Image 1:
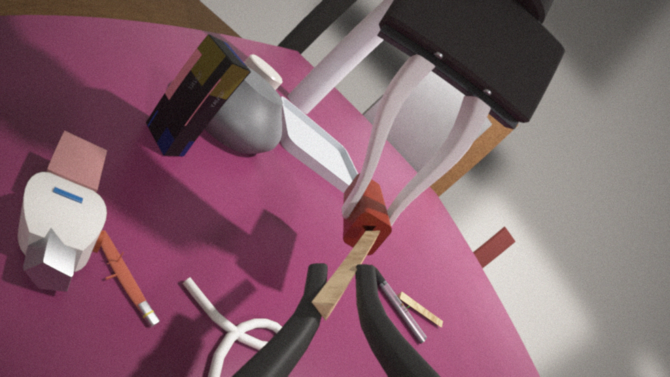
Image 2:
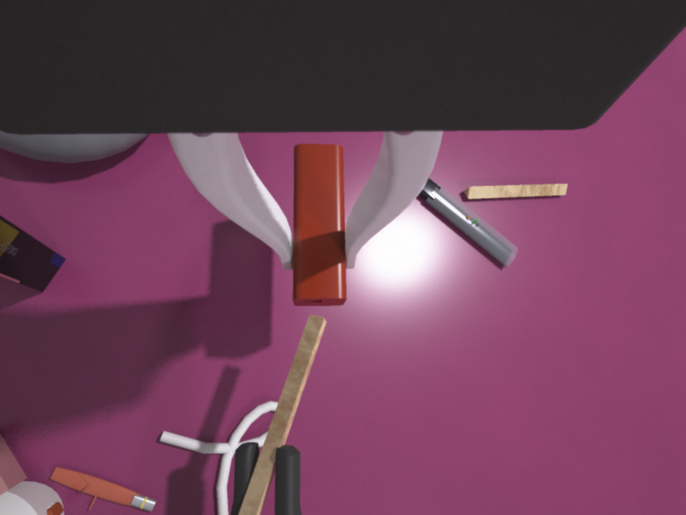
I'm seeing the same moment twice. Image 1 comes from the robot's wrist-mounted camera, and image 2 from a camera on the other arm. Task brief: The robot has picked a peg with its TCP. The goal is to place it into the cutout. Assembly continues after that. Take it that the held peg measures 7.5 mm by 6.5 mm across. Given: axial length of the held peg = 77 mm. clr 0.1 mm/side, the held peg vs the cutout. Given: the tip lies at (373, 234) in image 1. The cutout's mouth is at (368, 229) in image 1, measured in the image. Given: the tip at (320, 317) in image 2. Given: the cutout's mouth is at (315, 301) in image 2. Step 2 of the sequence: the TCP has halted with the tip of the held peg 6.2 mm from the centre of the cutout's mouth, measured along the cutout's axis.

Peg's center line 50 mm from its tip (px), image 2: (272, 454)
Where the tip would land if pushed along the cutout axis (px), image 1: (372, 228)

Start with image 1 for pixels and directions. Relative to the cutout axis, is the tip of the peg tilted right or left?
Right

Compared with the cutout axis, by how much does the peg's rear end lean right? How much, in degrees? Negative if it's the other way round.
-13.6
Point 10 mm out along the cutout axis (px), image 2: (316, 327)
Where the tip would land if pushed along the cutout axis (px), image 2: (320, 300)

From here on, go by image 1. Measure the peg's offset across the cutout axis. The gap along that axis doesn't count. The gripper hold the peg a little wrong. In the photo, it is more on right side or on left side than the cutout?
Right side

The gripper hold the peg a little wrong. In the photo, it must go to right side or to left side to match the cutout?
Left side
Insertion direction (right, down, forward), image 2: [-0.02, -0.97, 0.24]
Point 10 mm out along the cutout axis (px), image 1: (369, 238)
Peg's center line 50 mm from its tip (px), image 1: (347, 274)
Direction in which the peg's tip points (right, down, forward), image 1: [0.30, -0.17, 0.94]

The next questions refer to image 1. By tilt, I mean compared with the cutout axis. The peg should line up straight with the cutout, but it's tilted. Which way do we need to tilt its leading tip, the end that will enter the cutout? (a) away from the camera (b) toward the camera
b

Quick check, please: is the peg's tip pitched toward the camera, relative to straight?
No

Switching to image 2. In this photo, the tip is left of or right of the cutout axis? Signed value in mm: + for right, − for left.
+2

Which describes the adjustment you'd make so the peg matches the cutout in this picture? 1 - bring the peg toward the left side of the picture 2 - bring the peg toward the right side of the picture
1

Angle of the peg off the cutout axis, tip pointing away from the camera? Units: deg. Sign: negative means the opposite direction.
+1.5

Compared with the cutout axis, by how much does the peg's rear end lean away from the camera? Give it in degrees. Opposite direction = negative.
-1.5
